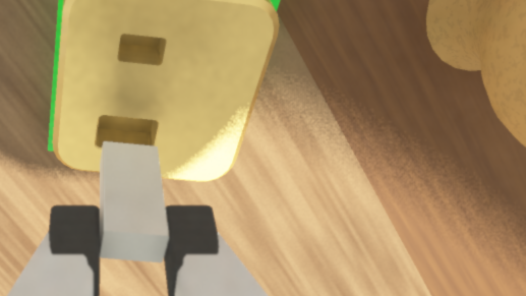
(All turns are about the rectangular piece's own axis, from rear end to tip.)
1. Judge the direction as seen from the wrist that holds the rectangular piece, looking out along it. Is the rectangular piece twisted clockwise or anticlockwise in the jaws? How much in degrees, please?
clockwise, 7°
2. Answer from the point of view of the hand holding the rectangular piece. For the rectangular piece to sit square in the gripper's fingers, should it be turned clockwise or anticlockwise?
anticlockwise
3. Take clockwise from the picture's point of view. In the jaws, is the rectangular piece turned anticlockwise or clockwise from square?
clockwise
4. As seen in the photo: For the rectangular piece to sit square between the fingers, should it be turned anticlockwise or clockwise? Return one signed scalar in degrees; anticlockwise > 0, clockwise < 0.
7
